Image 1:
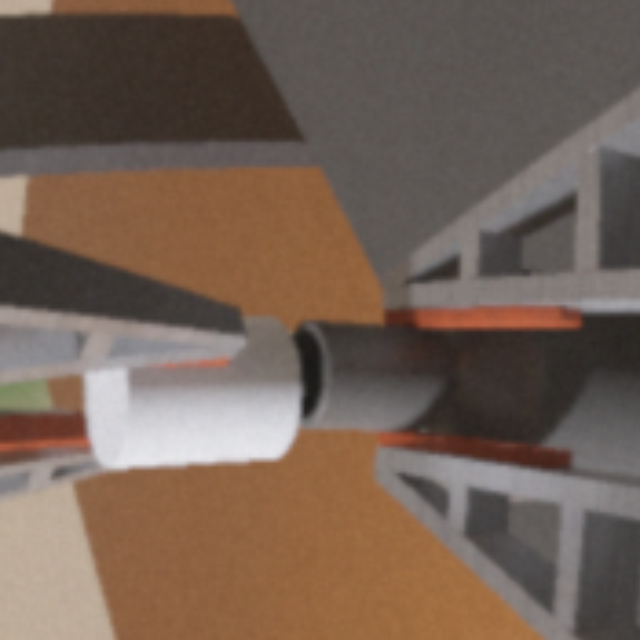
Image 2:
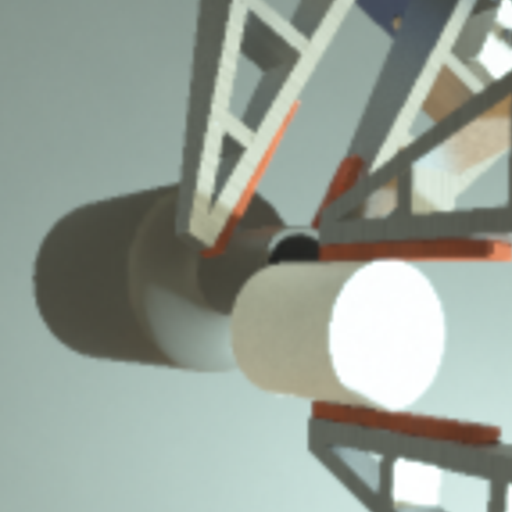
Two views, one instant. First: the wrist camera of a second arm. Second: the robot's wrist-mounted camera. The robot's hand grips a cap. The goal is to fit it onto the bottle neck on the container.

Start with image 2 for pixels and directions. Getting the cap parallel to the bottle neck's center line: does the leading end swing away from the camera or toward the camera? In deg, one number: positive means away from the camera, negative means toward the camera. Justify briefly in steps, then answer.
If it were straight, the cap would be seen about 33° from end-on
It's seen about 36° from end-on
Its tail end leans 36 - 33 = 3° away from the camera, so its leading end points toward the camera
Final answer: 3
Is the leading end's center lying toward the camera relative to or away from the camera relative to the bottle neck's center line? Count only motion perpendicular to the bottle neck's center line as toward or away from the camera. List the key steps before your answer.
Image 2: leading end at (284, 329), bottle neck at (300, 272)
Image 1: leading end at (270, 387), bottle neck at (303, 374)
Let g be the gap along the axis, d the offset away from image 2's camera, and s the offset downward in image 2
s ≈ 7.9 mm
In image 2 it looks -2.4 mm out along the axis: 0.55 g + 0.83 d - 0.04 s = -2.4
In image 1 it looks 4.1 mm out along the axis: 0.9 g - 0.23 d + 0.36 s = 4.1
Solving: g = 0.6 mm, d = -2.9 mm
Final answer: Toward
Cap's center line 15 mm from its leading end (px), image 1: (157, 390)
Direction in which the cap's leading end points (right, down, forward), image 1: [0.89, -0.10, 0.45]
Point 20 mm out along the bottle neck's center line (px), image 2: (390, 270)
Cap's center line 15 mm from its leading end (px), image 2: (354, 333)
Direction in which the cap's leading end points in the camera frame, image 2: [-0.56, -0.17, 0.81]
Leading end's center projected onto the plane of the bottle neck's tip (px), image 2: (281, 329)
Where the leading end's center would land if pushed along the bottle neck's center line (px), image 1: (275, 387)
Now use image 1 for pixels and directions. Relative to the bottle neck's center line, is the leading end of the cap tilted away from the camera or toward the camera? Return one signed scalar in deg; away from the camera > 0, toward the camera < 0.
2
